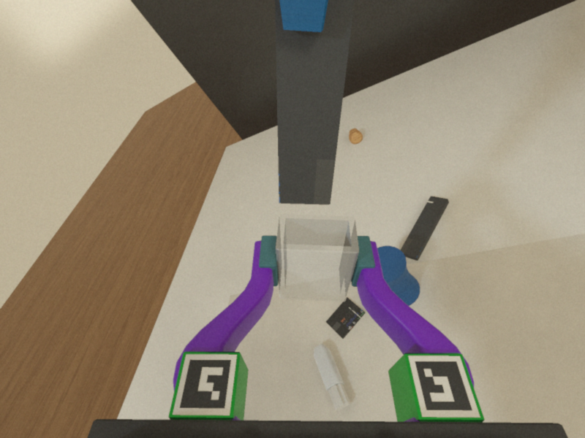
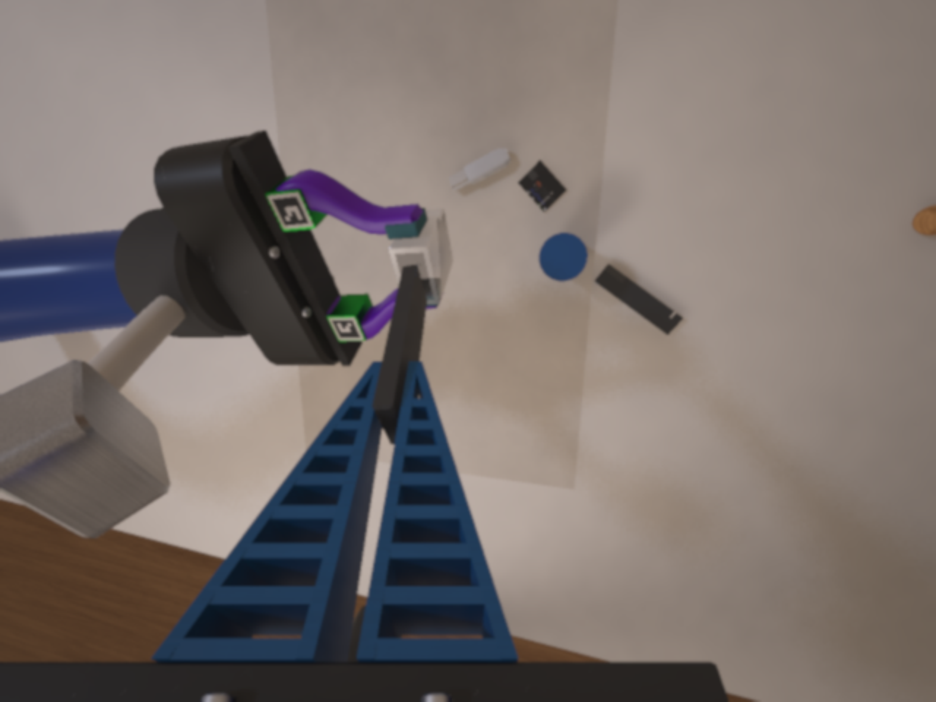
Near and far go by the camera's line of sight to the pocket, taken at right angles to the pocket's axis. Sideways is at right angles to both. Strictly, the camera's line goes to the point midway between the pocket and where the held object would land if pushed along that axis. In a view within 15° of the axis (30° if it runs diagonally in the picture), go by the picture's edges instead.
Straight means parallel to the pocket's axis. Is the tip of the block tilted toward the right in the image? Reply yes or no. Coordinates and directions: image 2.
no
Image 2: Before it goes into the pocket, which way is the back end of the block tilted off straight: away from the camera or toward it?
The back end is tilted 4° toward the camera.
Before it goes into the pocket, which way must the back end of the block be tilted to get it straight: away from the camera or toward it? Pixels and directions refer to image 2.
The back end must be tilted 4° away from the camera.
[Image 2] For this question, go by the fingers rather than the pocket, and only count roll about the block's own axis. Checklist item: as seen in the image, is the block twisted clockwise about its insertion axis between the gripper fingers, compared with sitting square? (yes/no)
No
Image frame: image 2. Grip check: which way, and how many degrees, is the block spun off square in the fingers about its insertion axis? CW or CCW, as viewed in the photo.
CCW 9°
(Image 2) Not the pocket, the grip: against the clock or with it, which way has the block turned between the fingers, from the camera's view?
against
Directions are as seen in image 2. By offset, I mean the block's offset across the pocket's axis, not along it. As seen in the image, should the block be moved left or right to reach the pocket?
Left
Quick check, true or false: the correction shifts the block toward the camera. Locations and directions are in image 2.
False
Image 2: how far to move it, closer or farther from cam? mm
farther, 7 mm
